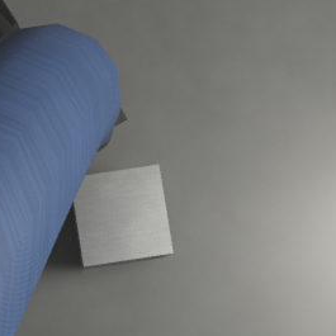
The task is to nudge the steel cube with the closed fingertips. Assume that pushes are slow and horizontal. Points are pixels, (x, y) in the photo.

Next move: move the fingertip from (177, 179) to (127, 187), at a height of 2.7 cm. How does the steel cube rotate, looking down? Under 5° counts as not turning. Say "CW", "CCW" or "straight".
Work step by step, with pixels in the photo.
In the photo, it goes mostly left.
The center of mass is at (118, 219).
The push's line passes above the center of mass.
Pushing left, above the center of mass, turns it counterclockwise.
Answer: CCW
